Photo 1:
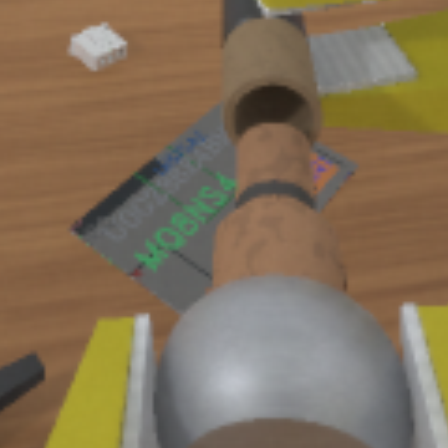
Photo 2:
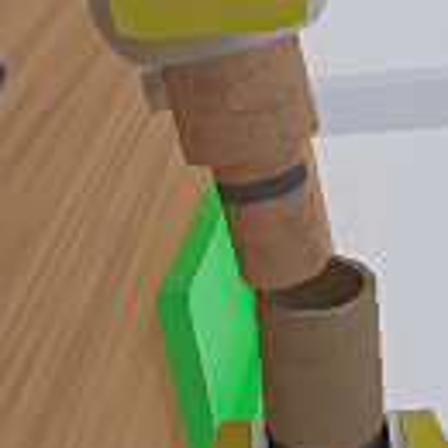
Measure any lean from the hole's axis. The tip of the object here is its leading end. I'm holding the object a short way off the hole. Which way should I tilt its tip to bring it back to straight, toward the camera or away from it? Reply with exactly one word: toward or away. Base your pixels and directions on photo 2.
away
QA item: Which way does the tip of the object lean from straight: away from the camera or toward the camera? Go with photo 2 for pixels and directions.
The tip leans 3.2° toward the camera.
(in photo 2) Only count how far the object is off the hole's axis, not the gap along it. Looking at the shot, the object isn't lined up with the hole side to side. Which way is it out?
Left
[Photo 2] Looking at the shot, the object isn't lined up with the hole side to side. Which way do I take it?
Right
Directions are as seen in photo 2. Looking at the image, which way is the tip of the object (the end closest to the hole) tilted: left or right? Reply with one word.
right
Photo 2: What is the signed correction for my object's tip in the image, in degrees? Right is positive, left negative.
-9.1°
